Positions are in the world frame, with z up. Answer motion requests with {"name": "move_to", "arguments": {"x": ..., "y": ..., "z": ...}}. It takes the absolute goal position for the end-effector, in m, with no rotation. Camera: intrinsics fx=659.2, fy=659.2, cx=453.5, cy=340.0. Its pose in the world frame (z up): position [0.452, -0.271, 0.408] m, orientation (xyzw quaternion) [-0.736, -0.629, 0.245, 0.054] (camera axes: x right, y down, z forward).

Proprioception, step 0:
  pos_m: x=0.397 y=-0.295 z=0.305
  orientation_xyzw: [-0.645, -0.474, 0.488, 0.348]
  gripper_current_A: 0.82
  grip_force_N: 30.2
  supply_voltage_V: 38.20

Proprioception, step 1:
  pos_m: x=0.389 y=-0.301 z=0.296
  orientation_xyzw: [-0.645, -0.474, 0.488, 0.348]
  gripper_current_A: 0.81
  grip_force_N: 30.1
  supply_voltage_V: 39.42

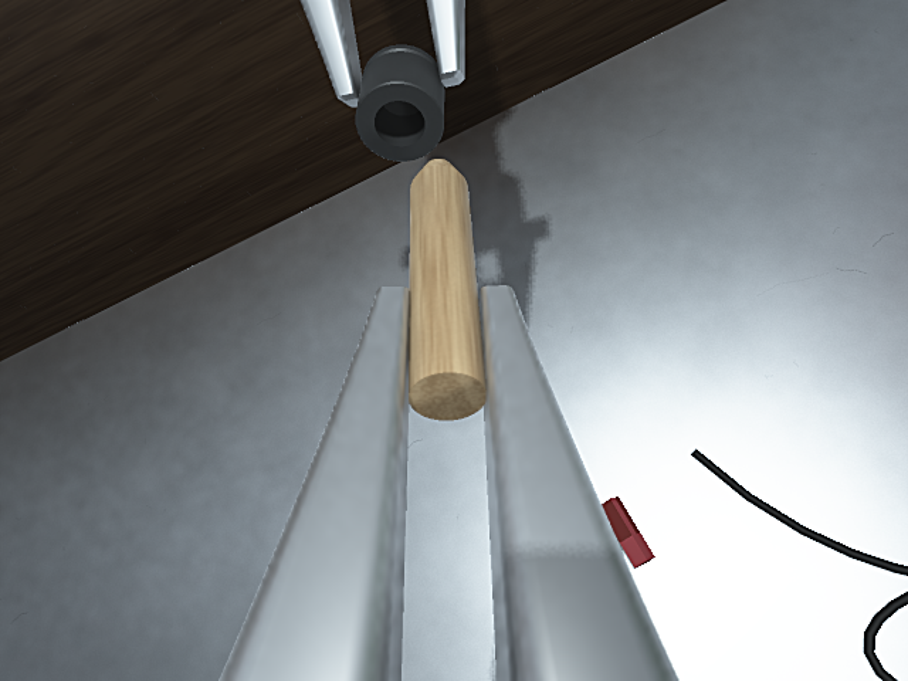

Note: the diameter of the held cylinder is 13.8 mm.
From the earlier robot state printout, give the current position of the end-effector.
x=0.389 y=-0.301 z=0.296

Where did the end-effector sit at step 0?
x=0.397 y=-0.295 z=0.305
